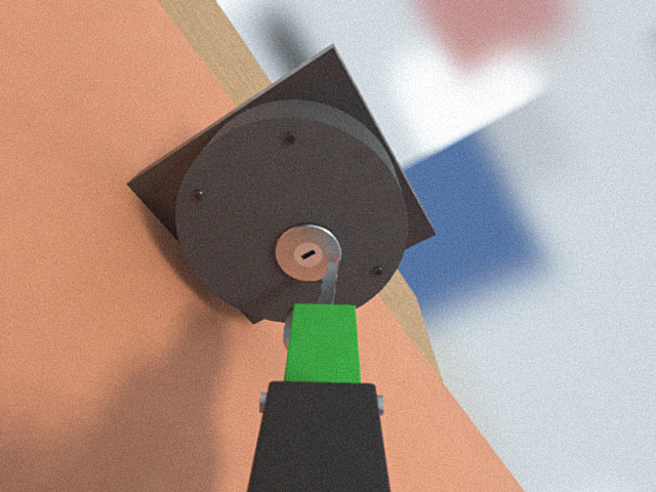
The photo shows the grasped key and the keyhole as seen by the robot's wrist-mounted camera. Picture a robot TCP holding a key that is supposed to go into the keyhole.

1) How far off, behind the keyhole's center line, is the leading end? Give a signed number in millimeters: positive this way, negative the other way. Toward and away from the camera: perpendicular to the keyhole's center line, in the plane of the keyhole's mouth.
+3
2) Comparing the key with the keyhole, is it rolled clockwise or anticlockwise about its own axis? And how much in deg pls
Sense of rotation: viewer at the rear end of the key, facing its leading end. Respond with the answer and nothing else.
clockwise, 33.0°
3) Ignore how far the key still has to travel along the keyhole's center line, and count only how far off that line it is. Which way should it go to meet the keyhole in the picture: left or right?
Left
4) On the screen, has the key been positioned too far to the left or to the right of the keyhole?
It has been positioned too far to the right.
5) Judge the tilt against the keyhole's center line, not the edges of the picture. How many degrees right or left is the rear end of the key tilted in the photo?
5.3° left.
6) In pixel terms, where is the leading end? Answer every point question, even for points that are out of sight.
[331, 264]
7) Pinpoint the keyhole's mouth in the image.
[308, 254]
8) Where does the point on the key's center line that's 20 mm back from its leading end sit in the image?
[326, 293]
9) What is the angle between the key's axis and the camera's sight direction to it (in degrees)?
36.1°
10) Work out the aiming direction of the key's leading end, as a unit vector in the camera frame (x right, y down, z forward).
[0.10, -0.55, 0.83]
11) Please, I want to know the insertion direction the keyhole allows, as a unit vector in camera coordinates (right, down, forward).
[0.00, -0.51, 0.86]
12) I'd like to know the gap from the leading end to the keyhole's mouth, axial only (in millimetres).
2 mm
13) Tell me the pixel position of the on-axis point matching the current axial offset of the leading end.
[307, 257]
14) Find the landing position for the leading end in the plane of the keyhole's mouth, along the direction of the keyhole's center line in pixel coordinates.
[331, 261]
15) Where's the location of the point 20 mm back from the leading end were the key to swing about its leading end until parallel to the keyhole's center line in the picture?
[331, 291]
